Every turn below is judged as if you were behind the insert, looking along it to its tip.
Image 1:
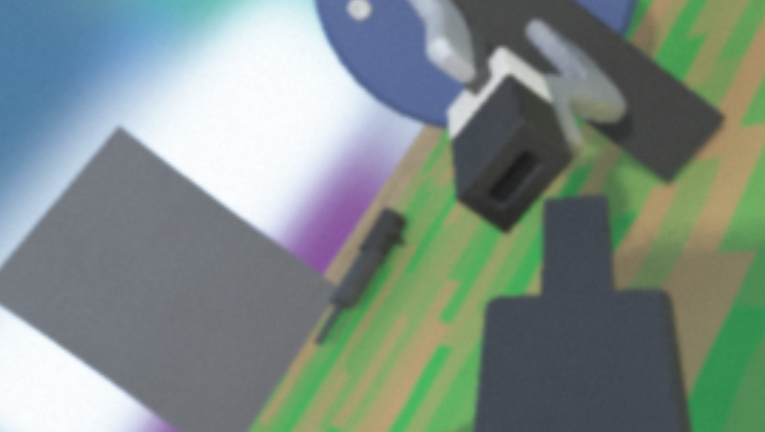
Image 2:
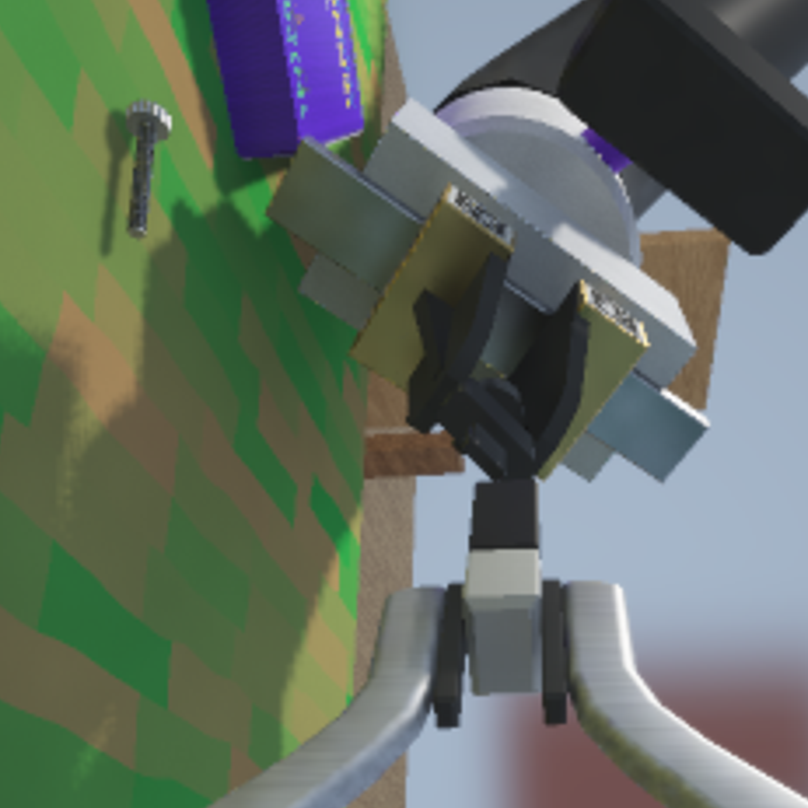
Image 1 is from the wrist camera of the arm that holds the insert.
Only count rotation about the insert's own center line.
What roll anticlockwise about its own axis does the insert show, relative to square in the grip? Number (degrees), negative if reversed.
+11
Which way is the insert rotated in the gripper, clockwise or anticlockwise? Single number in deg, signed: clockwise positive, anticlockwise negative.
-11
